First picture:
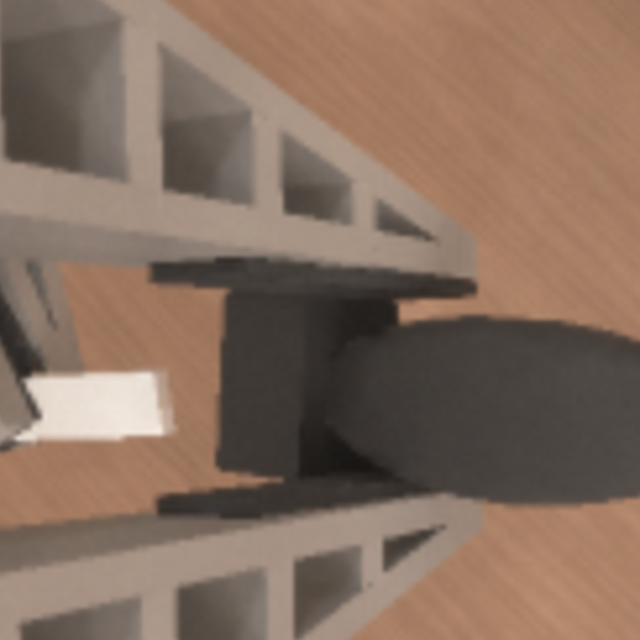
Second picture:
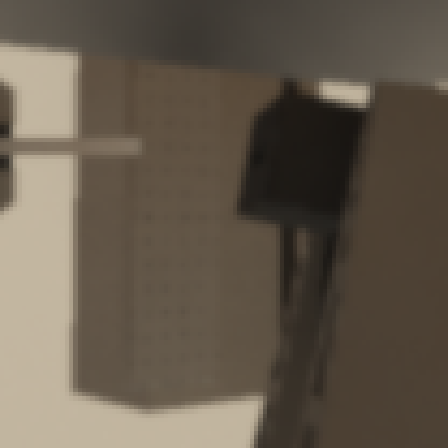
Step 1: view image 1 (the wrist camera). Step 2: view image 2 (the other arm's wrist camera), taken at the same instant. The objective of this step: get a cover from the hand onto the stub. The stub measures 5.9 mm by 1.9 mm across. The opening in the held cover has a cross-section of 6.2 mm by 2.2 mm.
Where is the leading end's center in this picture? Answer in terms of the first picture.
[266, 380]
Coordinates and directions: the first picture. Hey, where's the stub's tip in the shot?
[164, 402]
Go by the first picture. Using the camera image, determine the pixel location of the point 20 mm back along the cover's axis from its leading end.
[443, 400]
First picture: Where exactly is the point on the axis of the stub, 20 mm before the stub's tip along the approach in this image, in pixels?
[351, 394]
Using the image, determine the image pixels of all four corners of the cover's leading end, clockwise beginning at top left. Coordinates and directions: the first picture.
[221, 289], [316, 296], [307, 463], [212, 471]
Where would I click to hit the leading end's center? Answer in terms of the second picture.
[258, 155]
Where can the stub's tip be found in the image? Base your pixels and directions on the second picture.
[141, 146]
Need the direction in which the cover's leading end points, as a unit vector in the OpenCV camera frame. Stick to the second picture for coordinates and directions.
[-0.98, -0.21, -0.07]
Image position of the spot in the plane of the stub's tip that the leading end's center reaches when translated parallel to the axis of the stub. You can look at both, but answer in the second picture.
[141, 155]
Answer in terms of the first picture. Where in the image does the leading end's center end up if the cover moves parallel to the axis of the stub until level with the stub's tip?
[154, 385]
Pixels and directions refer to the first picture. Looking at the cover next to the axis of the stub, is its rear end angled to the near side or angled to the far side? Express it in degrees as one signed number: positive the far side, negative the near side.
-11
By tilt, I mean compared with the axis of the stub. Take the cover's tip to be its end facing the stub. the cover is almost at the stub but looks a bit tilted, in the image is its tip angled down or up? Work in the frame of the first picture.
its tip is angled up.
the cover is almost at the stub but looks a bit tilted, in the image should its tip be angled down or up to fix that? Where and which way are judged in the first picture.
its tip should be angled down.
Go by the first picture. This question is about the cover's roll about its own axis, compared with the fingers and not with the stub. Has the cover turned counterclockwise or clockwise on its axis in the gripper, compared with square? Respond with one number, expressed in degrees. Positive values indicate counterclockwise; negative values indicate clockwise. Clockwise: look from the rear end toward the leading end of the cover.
-1
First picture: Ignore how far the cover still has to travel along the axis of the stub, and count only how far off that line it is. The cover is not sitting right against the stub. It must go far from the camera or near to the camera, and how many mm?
Far from the camera, by 1.2 mm.
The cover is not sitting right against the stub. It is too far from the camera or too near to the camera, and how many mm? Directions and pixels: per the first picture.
Too near to the camera, by 1.2 mm.
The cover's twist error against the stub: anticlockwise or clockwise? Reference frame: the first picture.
The twist error is clockwise.
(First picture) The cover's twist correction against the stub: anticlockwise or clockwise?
The twist correction is anticlockwise.
